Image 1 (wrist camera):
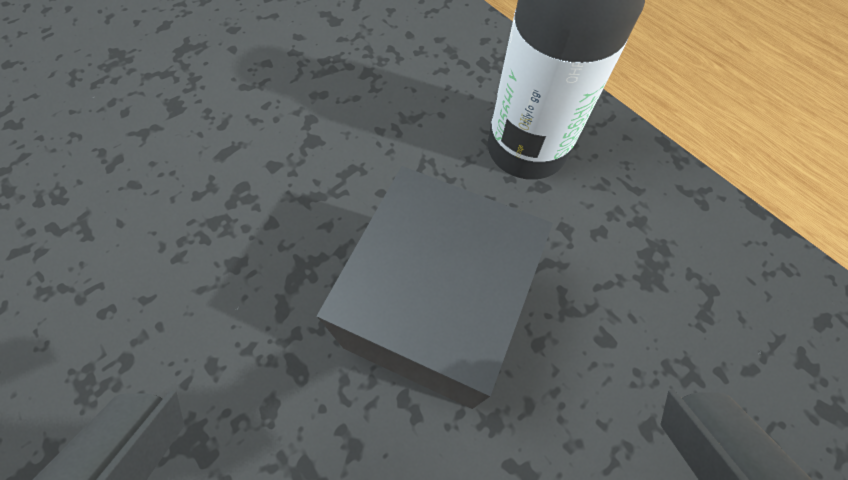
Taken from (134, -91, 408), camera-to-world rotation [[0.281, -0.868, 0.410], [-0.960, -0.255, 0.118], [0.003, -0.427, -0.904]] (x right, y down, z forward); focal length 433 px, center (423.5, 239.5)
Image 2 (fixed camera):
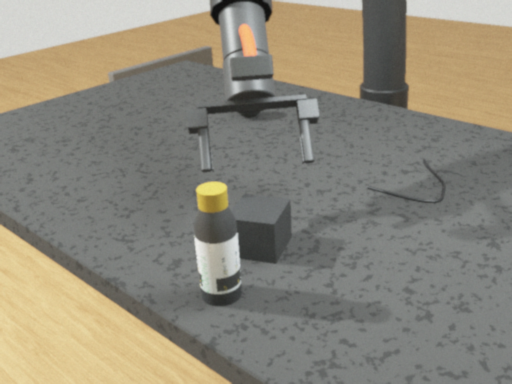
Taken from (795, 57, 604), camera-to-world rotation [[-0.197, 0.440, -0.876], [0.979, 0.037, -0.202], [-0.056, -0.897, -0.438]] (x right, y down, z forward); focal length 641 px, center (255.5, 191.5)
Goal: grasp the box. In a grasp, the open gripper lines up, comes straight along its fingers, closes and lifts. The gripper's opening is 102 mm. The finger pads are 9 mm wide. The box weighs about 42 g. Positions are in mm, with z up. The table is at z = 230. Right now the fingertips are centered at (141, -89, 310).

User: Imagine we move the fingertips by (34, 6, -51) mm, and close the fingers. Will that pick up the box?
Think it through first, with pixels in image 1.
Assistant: Open fingertips: (288, 315) and (577, 315)
Their height above the table: 28 mm
Way in: clear.
The fingers overlap it by 34 mm from their tips.
Width at the pads: 64 mm
Once gripped, the pads press on it about 10° from head-on.
Weight: about 42 g
Center of mass: (438, 291)
The pads can hold that.
Answer: Yes.
